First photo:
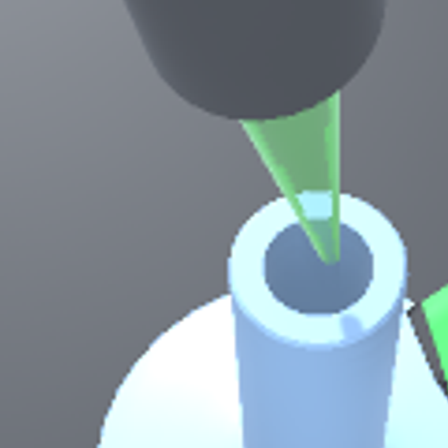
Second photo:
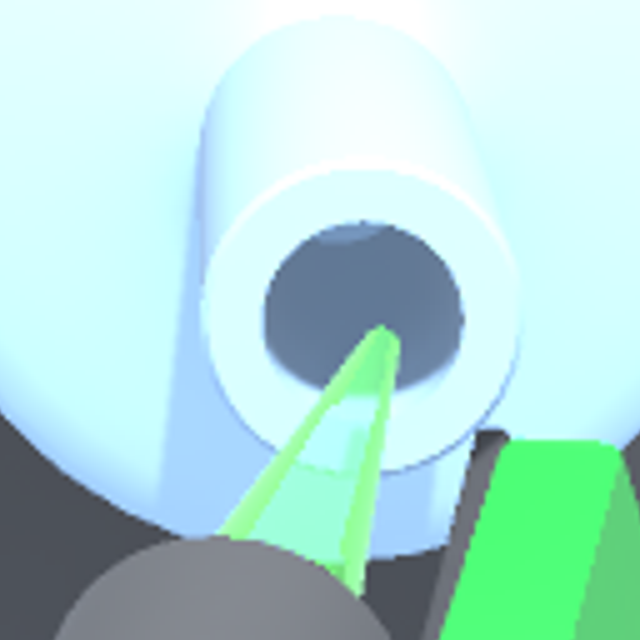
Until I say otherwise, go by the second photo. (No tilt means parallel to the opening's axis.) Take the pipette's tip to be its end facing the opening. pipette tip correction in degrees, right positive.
-10

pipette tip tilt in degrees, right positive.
10

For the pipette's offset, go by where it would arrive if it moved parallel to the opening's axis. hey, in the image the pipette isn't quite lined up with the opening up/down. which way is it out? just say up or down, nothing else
down

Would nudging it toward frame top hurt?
No

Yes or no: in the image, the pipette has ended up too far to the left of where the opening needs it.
No

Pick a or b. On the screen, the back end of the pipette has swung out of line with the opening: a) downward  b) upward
a
